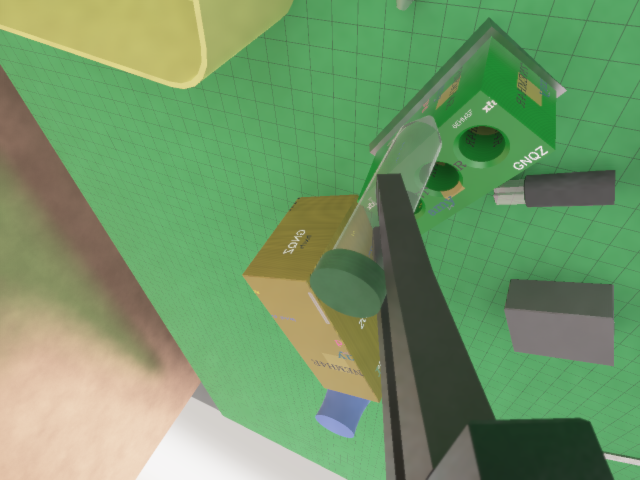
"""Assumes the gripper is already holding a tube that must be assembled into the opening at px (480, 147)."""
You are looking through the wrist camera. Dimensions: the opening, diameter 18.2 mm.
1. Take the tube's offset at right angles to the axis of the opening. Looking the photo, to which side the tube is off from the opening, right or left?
Left
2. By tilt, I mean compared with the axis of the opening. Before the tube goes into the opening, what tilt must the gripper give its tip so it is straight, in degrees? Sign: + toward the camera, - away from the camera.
+4°
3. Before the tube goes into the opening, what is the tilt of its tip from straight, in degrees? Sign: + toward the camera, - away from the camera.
-4°
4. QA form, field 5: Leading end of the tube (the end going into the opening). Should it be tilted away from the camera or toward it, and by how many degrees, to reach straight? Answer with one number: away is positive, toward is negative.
-4°
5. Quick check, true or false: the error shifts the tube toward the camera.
True
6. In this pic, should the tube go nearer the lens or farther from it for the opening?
Farther
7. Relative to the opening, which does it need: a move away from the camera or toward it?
away
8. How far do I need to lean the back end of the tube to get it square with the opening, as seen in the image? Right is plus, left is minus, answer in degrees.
5°
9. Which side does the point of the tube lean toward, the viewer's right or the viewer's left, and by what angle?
The viewer's right, 5°
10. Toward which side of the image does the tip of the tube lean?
Right
